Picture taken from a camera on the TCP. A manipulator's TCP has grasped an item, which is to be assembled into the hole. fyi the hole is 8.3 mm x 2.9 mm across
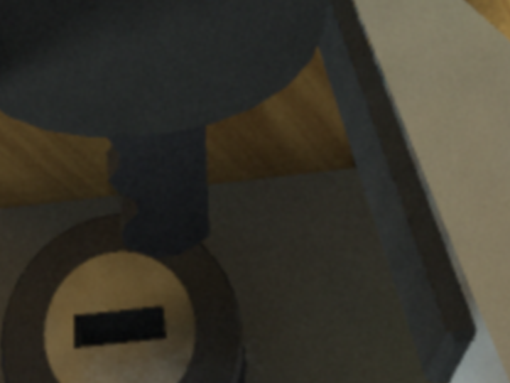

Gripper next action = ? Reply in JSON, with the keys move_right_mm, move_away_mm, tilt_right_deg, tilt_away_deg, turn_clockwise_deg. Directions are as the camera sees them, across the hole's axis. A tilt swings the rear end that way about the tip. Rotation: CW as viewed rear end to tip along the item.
{"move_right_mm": -5.4, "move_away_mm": -1.9, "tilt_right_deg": -1, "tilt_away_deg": 5, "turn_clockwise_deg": 0}
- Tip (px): (163, 243)
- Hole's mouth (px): (119, 326)
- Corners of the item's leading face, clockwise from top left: (149, 232), (175, 229), (178, 255), (152, 258)
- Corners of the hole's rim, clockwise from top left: (73, 315), (163, 305), (167, 339), (74, 348)
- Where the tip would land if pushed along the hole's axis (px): (172, 291)
